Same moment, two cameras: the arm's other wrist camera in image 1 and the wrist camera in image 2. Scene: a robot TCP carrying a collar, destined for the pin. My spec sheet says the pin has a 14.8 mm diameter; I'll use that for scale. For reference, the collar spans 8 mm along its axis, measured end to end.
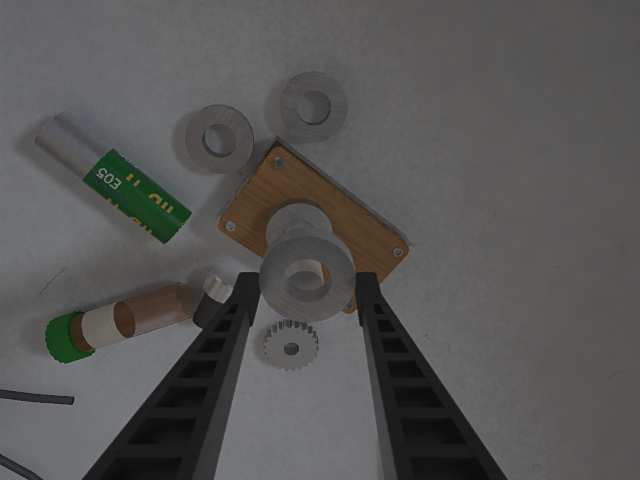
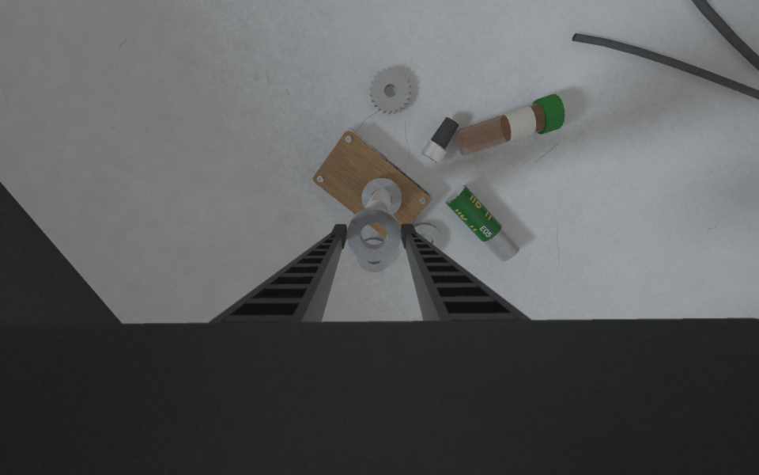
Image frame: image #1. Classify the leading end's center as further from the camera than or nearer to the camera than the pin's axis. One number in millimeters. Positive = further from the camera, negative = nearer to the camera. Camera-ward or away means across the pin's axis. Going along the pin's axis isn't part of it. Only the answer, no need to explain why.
-11

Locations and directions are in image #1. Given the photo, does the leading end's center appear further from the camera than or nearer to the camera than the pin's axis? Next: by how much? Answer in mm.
nearer, 11 mm

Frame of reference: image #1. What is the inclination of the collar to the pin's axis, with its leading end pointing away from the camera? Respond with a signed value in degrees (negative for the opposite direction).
1

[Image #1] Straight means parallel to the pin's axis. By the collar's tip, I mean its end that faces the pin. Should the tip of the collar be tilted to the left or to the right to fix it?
The tip should be tilted to the left.

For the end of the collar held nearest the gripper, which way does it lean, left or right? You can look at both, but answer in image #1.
left

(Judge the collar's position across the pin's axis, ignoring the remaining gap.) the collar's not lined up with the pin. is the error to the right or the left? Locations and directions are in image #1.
to the right

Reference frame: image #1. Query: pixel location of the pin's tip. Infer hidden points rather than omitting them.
(304, 288)

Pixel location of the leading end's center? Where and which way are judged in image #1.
(308, 269)

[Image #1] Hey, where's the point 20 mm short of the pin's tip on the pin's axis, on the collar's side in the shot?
(307, 319)

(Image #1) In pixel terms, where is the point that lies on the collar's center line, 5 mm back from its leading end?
(307, 276)

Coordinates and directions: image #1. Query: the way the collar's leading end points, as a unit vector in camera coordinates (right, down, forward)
[0.00, -0.38, 0.92]

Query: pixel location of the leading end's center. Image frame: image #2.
(374, 232)

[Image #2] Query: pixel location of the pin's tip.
(376, 212)

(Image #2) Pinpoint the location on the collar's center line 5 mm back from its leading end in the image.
(374, 234)

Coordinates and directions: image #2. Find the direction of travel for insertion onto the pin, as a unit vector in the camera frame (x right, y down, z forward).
[0.07, -0.29, 0.95]

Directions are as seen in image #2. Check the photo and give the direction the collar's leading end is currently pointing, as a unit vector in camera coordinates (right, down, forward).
[-0.01, -0.30, 0.95]

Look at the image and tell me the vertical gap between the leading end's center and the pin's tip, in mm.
6 mm

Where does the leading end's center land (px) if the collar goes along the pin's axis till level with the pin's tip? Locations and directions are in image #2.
(374, 229)

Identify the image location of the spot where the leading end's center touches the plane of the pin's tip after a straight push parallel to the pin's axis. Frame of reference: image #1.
(307, 261)
